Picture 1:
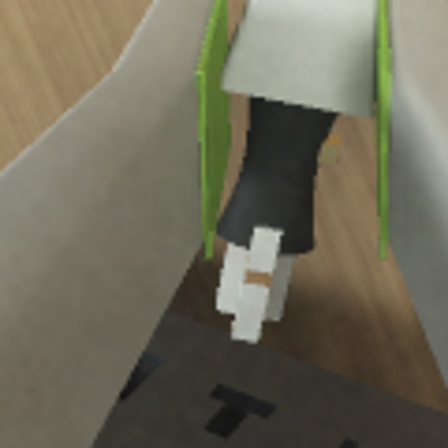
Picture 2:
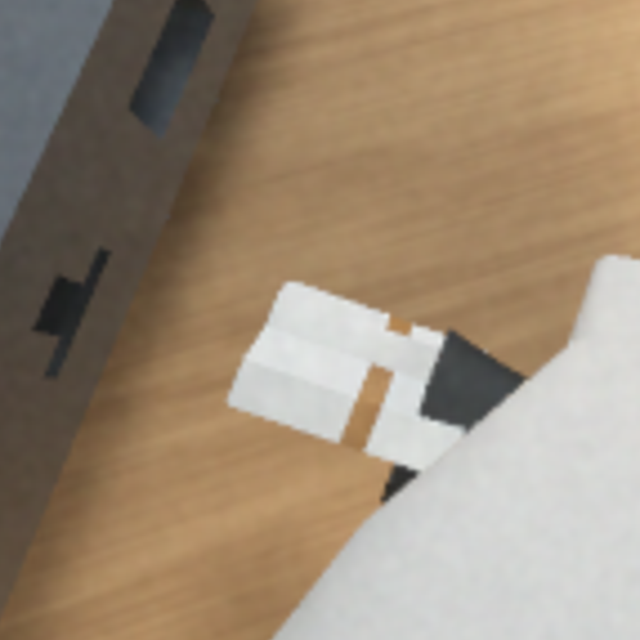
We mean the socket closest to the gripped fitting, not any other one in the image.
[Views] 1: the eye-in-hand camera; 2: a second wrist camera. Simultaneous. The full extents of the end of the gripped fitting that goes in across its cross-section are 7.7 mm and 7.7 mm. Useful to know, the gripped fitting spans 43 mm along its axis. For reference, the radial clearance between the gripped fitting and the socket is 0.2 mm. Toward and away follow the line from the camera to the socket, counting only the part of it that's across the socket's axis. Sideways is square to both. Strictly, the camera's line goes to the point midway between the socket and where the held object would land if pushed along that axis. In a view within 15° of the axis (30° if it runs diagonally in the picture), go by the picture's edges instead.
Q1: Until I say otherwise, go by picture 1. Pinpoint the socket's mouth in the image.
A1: (232, 414)

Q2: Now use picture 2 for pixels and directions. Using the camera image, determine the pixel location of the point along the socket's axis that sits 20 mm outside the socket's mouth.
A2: (380, 391)

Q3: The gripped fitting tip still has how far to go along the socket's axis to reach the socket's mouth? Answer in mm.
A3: 11.3 mm

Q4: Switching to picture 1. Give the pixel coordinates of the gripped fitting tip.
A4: (246, 322)

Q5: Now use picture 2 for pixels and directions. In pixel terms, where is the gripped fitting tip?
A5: (251, 356)

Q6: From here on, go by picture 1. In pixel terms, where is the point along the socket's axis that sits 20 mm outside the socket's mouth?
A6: (245, 264)

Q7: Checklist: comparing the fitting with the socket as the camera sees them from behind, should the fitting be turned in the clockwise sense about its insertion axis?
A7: Yes

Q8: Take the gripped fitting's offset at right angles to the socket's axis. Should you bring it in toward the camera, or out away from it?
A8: In toward the camera

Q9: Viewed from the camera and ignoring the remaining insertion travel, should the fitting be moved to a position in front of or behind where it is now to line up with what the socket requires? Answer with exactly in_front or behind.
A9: in_front

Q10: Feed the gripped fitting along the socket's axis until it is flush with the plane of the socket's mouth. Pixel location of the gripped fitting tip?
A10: (239, 404)

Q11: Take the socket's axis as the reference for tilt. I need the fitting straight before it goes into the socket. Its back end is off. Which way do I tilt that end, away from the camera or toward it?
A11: Toward the camera.

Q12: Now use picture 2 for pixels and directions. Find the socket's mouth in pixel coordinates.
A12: (65, 308)

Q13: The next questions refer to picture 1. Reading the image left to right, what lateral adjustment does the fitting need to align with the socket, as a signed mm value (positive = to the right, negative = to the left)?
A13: -0.7 mm

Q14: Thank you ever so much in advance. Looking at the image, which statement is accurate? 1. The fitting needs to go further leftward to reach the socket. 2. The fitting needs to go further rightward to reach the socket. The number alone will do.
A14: 1

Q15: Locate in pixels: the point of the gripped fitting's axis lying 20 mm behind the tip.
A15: (280, 165)

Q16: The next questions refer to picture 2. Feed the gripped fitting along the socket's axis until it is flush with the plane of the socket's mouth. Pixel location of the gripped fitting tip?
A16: (75, 309)

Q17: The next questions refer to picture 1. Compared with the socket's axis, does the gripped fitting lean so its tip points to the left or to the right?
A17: Left

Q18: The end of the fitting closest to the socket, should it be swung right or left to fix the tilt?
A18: It should be swung right.

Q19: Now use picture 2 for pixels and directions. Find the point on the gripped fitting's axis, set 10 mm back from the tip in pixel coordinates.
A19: (400, 408)

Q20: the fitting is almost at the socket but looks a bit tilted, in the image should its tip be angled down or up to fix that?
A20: its tip should be angled down.

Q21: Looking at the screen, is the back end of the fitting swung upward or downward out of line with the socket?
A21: downward
